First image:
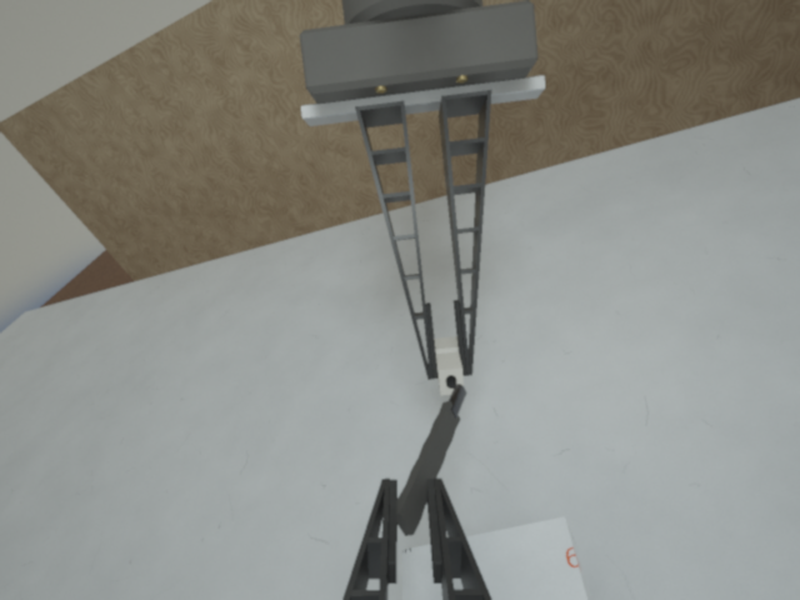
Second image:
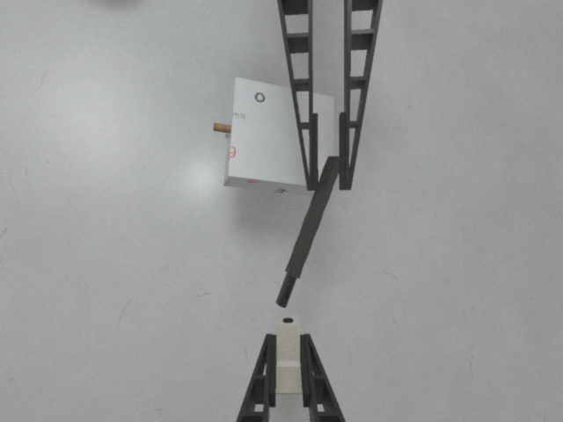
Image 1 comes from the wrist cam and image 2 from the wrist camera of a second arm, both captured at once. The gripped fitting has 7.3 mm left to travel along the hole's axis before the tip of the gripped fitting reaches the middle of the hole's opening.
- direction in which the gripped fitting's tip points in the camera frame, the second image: [-0.35, 0.94, 0.00]
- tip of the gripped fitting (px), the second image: (280, 305)
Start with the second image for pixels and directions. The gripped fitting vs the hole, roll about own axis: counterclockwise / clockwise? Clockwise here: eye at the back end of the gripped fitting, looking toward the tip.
counterclockwise
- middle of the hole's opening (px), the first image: (451, 381)
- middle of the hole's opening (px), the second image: (288, 320)
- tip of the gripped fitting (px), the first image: (460, 389)
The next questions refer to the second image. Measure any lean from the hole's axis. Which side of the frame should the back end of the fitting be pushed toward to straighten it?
Left
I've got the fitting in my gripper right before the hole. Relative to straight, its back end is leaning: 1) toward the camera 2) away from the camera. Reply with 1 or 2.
2
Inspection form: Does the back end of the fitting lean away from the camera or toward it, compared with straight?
The back end leans 3.2° away from the camera.
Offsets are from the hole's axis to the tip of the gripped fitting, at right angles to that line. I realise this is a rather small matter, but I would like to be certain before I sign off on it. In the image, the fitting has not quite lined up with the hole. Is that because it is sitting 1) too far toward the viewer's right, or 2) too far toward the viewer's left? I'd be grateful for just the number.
2
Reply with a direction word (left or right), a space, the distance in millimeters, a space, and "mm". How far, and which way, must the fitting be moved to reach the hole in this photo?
right 3.5 mm
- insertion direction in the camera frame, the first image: [0.01, -0.35, 0.94]
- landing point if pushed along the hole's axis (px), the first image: (459, 381)
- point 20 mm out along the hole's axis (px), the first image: (455, 406)
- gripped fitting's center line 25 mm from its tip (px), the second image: (299, 255)
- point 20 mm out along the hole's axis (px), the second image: (288, 278)
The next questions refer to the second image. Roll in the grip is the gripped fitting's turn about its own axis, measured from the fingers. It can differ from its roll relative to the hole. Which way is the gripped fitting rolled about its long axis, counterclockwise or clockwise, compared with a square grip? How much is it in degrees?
30.4 degrees counterclockwise
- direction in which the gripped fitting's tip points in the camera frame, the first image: [0.35, -0.41, 0.84]
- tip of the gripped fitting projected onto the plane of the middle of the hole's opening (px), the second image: (280, 320)
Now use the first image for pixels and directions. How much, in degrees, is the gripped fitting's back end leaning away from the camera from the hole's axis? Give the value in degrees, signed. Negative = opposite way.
1.0
